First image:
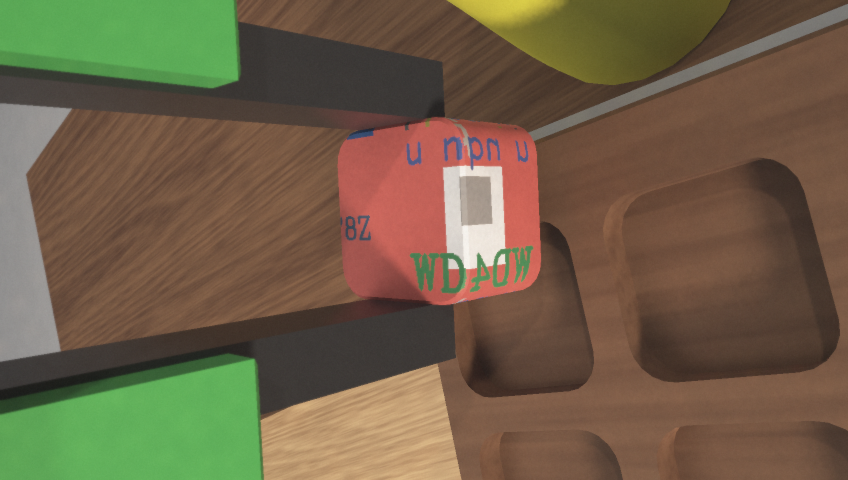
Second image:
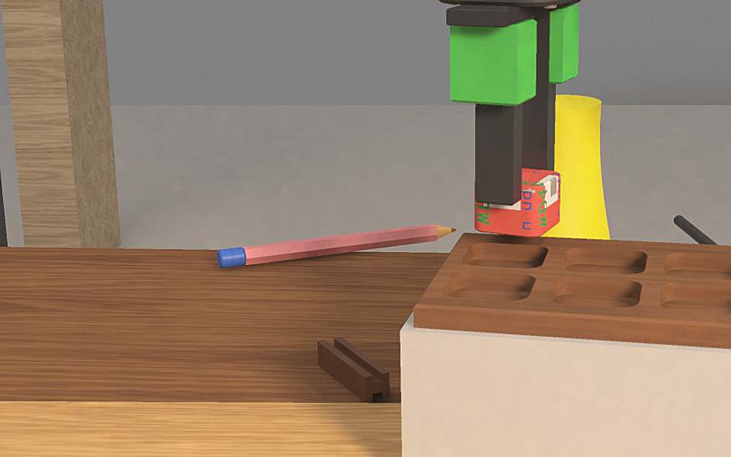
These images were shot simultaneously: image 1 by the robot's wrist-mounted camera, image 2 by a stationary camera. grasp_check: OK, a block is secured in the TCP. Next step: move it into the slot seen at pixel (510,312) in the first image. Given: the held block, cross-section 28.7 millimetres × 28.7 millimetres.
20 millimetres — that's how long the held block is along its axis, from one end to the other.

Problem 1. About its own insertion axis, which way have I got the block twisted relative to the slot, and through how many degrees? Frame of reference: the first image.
Clockwise, through 12 degrees.
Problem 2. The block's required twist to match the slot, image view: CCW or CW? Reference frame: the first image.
CCW
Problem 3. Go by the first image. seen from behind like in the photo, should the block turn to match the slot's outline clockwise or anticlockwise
anticlockwise
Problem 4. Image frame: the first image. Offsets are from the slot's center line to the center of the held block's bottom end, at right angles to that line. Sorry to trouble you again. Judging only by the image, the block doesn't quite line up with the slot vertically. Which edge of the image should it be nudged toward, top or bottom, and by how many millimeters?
Bottom, 20 mm
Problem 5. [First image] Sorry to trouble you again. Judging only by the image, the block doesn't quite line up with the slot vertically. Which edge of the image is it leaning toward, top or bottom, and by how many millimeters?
Top, 20 mm
